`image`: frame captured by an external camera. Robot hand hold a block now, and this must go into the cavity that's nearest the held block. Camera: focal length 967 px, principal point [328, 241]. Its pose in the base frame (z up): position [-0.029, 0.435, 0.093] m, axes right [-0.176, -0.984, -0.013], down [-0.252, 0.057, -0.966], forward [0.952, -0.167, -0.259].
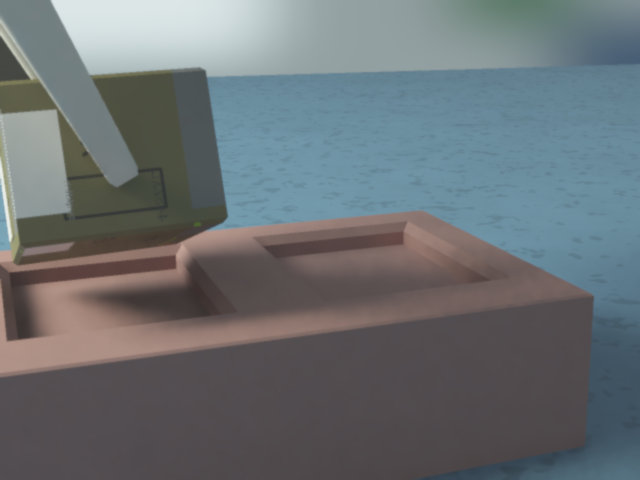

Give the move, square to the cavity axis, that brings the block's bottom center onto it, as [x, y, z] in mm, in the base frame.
[5.8, 1.7, 0.0]

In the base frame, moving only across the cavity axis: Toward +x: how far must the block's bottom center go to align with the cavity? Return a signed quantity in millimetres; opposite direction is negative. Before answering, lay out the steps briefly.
Move to the right ≈ -1.3 mm, along [0.06, -1.00, 0.00]
Move further from the camera ≈ 5.9 mm, along [1.00, 0.06, 0.00]
x: -1.3 × 0.06 + 5.9 × 1.0 = 5.8 mm
Answer: 5.8

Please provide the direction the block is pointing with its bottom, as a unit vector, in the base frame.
[-0.31, -0.09, -0.95]

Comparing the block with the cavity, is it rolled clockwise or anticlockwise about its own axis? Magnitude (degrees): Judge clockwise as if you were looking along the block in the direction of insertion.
Anticlockwise, 1 degree

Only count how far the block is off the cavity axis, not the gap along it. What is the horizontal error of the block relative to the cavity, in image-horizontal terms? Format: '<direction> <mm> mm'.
right 1.3 mm

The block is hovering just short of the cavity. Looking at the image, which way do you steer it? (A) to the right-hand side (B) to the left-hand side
B

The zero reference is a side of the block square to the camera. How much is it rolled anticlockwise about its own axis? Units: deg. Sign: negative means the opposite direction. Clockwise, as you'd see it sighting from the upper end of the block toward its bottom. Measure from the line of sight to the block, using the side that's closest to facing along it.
7

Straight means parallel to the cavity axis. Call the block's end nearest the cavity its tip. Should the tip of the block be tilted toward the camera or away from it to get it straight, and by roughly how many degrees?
Away from the camera, 18°

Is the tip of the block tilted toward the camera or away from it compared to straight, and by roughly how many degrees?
Toward the camera, 18°

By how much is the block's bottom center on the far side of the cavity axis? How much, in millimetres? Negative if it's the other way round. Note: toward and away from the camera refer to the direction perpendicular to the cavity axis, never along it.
-5.9

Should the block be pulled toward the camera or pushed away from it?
pushed

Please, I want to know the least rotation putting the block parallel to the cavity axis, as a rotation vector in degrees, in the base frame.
[5, -18, 0]

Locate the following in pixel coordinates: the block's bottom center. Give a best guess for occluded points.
[111, 246]

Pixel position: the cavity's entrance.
[108, 285]

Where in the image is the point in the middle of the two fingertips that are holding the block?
[103, 156]

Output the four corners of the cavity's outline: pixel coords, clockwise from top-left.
[8, 263], [175, 246], [225, 310], [18, 336]

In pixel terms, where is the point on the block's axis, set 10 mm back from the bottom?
[104, 196]

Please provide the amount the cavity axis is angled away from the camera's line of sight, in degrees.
73 degrees

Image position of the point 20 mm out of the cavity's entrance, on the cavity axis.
[100, 190]

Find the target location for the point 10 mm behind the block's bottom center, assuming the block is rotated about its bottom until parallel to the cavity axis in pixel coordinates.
[108, 196]

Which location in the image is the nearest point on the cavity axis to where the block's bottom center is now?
[104, 239]

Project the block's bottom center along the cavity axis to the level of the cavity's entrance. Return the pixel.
[115, 293]

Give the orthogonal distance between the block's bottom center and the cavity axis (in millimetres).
6.1 mm
